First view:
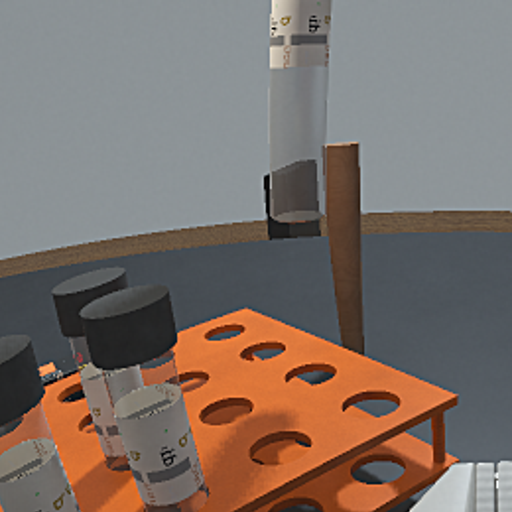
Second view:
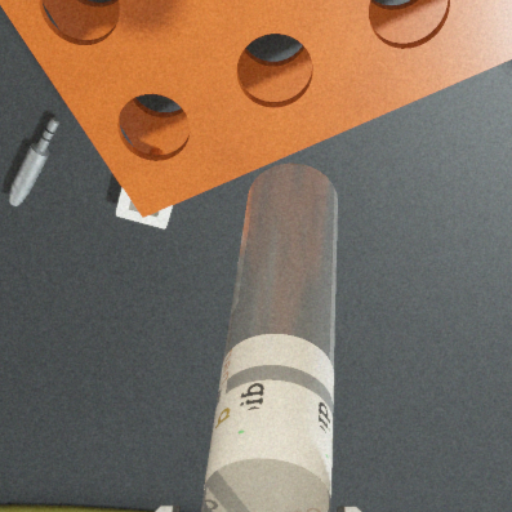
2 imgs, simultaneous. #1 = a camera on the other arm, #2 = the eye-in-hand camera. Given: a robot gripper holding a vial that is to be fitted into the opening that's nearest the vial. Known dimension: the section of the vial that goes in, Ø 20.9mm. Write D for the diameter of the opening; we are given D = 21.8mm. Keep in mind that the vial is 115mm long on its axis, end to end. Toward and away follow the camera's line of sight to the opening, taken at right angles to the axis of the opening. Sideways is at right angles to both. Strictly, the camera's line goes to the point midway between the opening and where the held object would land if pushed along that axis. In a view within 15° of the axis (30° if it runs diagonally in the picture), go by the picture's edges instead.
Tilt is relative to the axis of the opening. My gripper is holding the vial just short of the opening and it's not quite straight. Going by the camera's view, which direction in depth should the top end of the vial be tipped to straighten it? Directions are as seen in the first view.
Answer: Away from the camera
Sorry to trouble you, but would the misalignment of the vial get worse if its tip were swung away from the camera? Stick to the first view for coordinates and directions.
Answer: Yes
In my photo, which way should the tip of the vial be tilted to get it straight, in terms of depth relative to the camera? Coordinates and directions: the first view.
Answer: Toward the camera
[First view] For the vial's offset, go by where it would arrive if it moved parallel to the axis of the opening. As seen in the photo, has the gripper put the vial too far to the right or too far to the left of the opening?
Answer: It has put it too far to the right.
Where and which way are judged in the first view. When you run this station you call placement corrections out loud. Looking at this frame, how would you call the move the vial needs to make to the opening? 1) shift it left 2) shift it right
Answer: 1
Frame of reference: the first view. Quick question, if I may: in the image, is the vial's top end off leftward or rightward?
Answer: It is off 3° rightward.
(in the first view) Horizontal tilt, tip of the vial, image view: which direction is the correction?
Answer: Right
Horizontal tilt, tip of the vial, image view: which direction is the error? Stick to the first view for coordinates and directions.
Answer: Left
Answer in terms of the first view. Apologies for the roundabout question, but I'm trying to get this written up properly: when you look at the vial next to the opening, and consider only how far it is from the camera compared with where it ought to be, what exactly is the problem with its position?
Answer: It's too far from the camera
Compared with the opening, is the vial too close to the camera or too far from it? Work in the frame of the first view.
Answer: Too far
